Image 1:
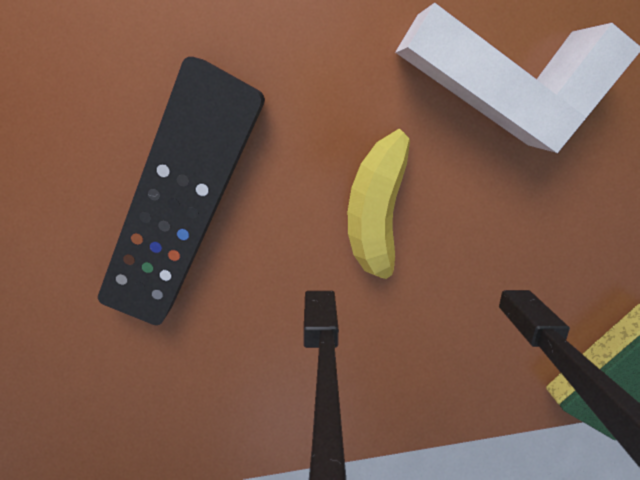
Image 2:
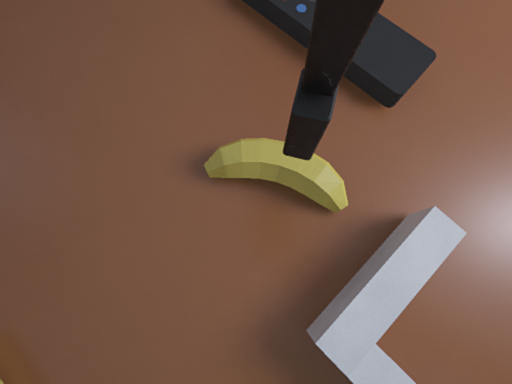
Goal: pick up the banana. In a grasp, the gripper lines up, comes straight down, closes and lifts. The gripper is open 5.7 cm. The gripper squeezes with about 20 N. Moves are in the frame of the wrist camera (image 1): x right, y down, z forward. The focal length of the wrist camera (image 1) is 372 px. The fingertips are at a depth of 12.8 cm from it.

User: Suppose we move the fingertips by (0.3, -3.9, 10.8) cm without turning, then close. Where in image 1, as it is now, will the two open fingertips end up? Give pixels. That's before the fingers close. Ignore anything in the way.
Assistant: (332, 210) and (422, 210)

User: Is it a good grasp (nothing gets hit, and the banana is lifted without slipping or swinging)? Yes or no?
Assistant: Yes

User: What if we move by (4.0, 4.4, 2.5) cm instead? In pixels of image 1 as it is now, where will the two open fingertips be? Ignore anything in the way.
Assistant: (429, 396) and (566, 395)

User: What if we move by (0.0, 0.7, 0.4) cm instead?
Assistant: (334, 317) and (494, 317)

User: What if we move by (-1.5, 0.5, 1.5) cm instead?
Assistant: (293, 306) and (441, 306)

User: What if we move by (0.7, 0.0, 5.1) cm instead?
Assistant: (344, 282) and (462, 282)
